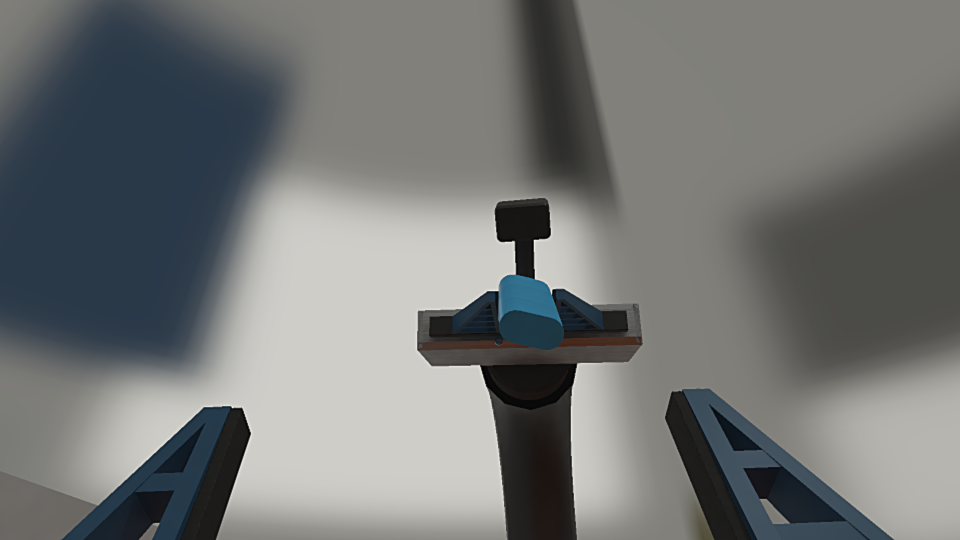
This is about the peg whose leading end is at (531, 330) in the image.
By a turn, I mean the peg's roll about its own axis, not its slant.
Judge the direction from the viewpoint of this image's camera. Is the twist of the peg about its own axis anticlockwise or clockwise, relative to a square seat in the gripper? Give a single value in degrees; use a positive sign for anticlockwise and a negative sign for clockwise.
-16

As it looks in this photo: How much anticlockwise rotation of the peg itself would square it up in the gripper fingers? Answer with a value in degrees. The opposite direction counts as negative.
16

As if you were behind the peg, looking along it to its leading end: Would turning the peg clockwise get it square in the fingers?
yes

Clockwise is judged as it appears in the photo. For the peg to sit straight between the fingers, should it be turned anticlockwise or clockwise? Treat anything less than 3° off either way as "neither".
anticlockwise
